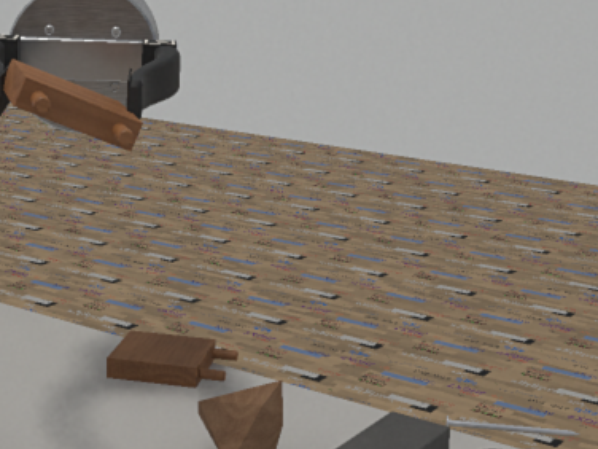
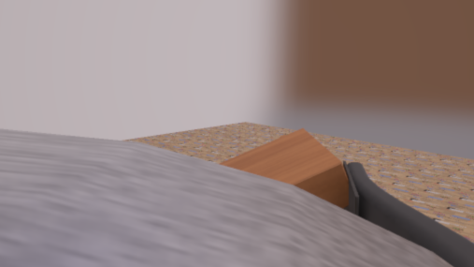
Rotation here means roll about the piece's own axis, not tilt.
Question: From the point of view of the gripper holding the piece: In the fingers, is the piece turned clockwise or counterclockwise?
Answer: Counterclockwise
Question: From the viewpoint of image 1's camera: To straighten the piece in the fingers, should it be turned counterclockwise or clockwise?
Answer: Counterclockwise
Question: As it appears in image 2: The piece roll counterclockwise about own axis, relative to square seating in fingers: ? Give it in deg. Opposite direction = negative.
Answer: 21
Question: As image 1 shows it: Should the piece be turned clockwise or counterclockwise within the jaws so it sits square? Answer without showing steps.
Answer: Counterclockwise
